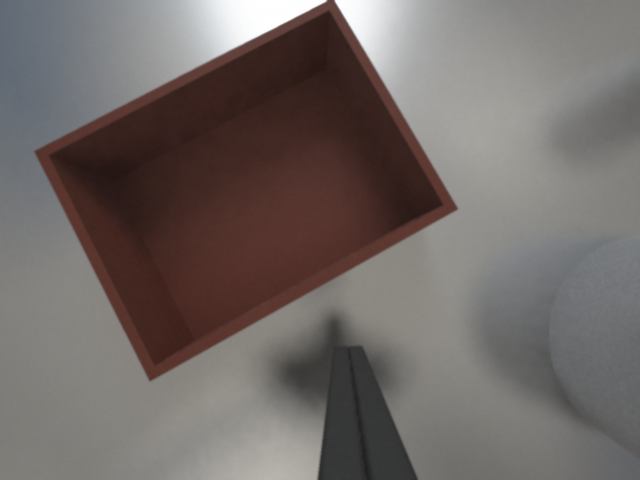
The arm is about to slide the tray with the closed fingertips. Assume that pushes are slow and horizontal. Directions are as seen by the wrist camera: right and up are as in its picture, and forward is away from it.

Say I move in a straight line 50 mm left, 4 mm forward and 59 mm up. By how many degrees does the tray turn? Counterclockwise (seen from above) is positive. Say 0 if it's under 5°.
-21

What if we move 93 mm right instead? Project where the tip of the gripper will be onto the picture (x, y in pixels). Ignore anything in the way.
[598, 360]

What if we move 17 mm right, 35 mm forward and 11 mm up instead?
[377, 309]

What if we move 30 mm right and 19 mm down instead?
[428, 411]
